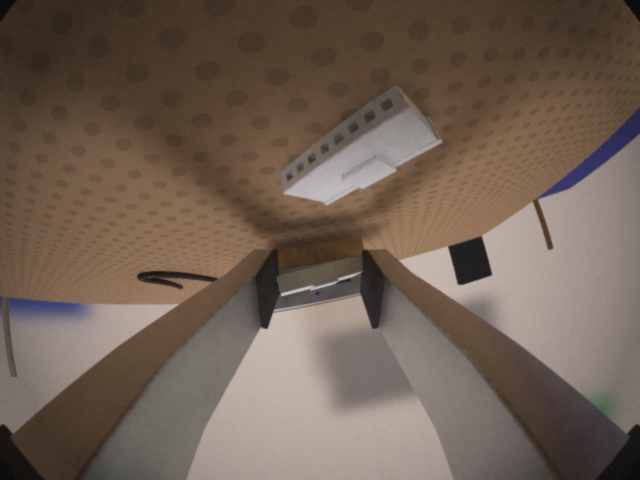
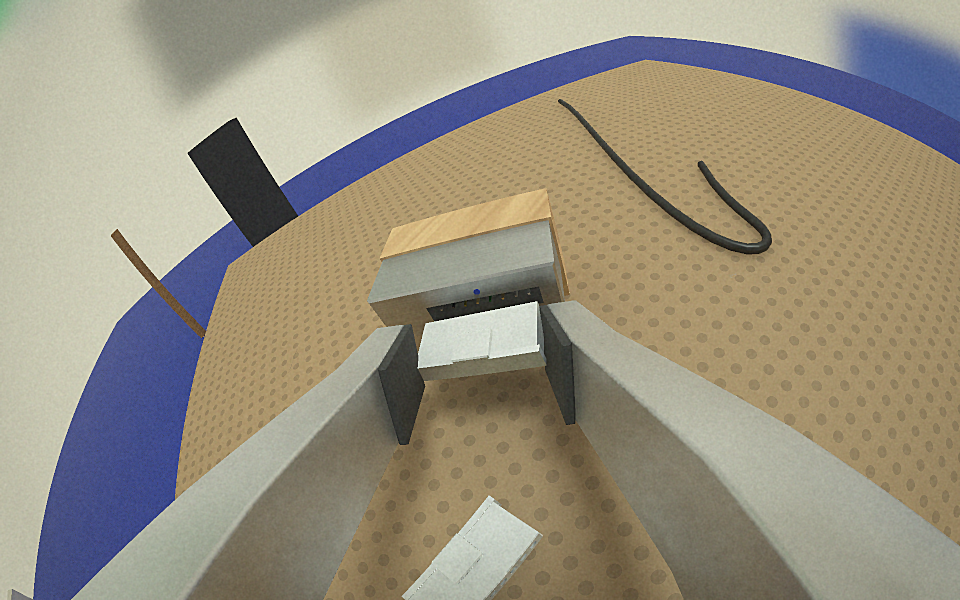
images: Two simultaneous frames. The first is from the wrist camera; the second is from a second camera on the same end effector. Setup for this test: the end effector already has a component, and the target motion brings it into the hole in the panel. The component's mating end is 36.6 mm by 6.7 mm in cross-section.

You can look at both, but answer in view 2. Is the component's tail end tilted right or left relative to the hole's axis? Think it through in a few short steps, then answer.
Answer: Leading end at (482, 319)
10 mm back along its center line: (478, 346)
If it were straight, that would be at (480, 345)
The difference has a component of 1.2 px left
At about 3.49 px/mm, that's 1.2 / 3.49 = 0.3 mm
Its tail end leans asin(0.3 / 10) = 2° that way, so its leading end points right
Answer: left
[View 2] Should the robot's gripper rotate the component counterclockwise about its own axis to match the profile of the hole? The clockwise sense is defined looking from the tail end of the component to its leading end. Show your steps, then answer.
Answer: Across its leading end, its midline runs from (430, 328) to (540, 307)
Matched to the hole, that would run from (428, 326) to (541, 311)
So it's rolled about 5° counterclockwise
Answer: no
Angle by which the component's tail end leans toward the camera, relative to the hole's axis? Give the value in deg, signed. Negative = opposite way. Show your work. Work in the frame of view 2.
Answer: If it were straight, the component would be seen about 49° from end-on
It's seen about 52° from end-on
Its tail end leans 52 - 49 = 3° away from the camera, so its leading end points toward the camera
Answer: -3
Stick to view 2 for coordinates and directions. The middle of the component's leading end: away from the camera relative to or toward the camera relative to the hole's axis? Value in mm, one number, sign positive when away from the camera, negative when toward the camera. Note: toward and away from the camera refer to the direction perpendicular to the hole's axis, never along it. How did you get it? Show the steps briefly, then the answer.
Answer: Leading end at (482, 319), hole at (483, 305)
Gap along the axis ≈ 5.8 mm
Pushed straight in, it lands at (483, 305)
Its miss has a component of 0.1 px toward the camera
Scale that way ≈ 2.19 px/mm
Offset = 0.1 / 2.19 = 0.0 mm
Answer: 0.0
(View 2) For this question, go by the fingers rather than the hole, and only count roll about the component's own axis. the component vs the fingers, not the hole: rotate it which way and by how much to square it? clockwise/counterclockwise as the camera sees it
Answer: clockwise, 17°
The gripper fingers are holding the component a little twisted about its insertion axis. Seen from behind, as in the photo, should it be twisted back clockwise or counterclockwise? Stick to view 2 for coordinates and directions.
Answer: Clockwise
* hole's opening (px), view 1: (314, 281)
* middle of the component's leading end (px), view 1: (316, 280)
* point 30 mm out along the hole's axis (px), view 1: (324, 272)
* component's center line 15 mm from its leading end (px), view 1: (322, 274)
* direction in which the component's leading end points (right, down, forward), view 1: [-0.19, 0.32, 0.93]
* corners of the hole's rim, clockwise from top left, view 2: (425, 308), (538, 286), (543, 302), (434, 322)
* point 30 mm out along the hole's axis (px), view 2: (476, 388)
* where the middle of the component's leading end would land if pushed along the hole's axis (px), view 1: (314, 281)
